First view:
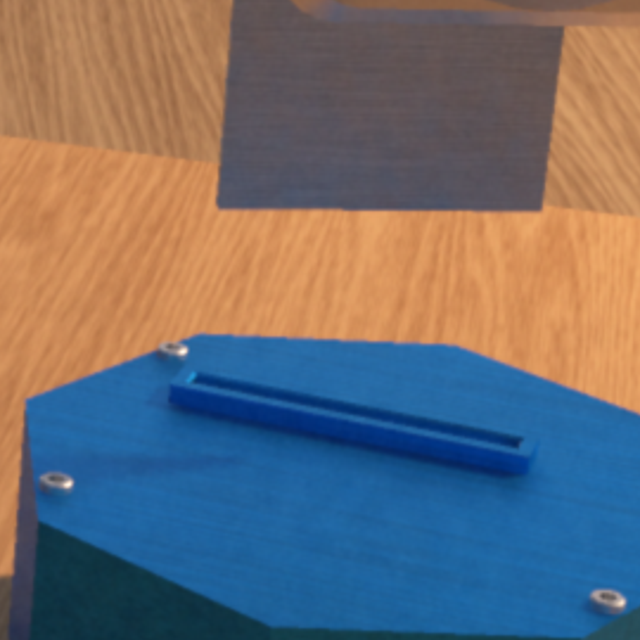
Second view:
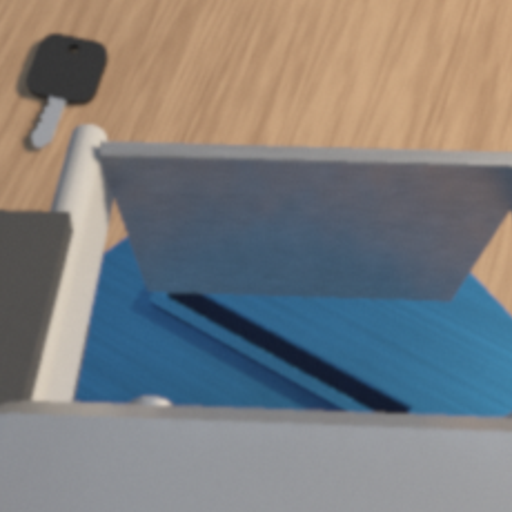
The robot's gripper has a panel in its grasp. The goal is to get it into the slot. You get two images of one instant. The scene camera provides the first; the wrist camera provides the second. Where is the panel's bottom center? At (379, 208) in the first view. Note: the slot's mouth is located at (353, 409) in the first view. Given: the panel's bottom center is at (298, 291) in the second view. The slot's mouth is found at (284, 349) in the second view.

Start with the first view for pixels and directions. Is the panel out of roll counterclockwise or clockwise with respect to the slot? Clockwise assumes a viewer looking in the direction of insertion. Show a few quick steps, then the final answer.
Across its bottom, its midline runs from (218, 207) to (538, 210)
Matched to the slot, that would run from (222, 182) to (541, 236)
So it's rolled about 27° counterclockwise
=> Counterclockwise
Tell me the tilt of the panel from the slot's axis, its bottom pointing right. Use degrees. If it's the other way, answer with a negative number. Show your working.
Bottom at (379, 208)
30 mm back along its center line: (395, 54)
If it were straight, that would be at (397, 55)
The difference has a component of 2.0 px left
At about 5.5 px/mm, that's 2.0 / 5.5 = 0.4 mm
Its top leans asin(0.4 / 30) = 1° that way, so its bottom points right
=> 1
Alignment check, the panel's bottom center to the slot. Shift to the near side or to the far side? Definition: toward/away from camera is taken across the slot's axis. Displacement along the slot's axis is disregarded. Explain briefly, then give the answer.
The first view: bottom at (379, 208), slot at (353, 409)
The second view: bottom at (298, 291), slot at (284, 349)
Let g be the gap along the axis, d the offset away from the first view's camera, and s the offset to the right in the first view
s ≈ 0.6 mm
In the first view it looks 37.7 mm out along the axis: 0.92 g + 0.39 d = 37.7
In the second view it looks 12.1 mm out along the axis: 0.23 g + 0.97 d - 0.11 s = 12.1
Solving: g = 39.6 mm, d = 3.1 mm
=> Near side
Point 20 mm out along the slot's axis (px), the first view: (364, 312)
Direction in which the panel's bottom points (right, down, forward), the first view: [-0.06, 0.92, 0.38]
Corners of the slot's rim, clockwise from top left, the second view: (175, 279), (409, 407), (401, 425), (165, 295)
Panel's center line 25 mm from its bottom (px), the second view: (303, 251)
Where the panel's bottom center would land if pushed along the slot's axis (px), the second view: (290, 337)
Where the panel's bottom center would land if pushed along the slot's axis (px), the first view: (357, 402)
